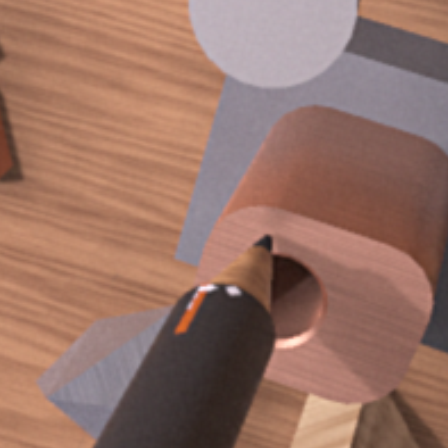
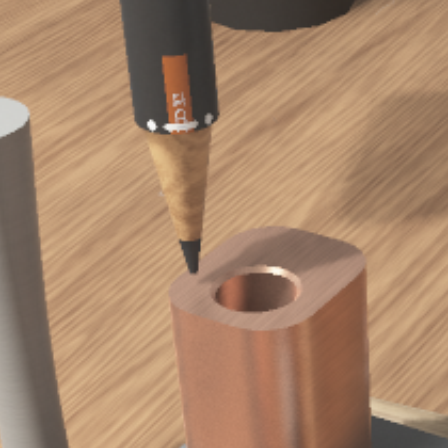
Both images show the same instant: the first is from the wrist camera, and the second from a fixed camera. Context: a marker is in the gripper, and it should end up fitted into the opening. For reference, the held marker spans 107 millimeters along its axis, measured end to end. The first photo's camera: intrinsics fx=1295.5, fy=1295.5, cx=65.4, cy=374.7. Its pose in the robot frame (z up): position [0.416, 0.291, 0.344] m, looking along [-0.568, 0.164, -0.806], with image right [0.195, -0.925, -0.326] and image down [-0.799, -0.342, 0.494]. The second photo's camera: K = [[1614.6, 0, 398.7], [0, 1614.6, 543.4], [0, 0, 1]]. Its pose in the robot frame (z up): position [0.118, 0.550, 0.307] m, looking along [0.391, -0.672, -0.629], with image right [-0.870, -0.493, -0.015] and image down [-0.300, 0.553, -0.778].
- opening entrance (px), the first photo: (274, 300)
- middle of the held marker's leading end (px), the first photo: (267, 238)
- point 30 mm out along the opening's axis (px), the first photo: (238, 380)
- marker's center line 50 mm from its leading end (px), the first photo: (199, 376)
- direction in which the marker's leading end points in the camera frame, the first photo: [0.33, -0.49, 0.81]
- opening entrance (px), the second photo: (256, 288)
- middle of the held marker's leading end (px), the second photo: (193, 272)
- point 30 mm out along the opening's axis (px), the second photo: (245, 160)
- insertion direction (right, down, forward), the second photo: [0.01, 0.78, 0.63]
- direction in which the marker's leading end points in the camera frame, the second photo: [0.01, 0.78, 0.63]
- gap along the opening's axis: 2.7 mm
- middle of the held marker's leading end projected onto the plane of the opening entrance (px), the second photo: (194, 283)
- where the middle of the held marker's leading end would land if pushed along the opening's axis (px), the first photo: (270, 232)

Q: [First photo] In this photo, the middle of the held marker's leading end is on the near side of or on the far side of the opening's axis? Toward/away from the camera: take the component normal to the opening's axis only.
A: near side

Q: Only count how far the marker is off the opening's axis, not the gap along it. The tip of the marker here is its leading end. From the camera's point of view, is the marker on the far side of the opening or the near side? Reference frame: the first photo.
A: The near side
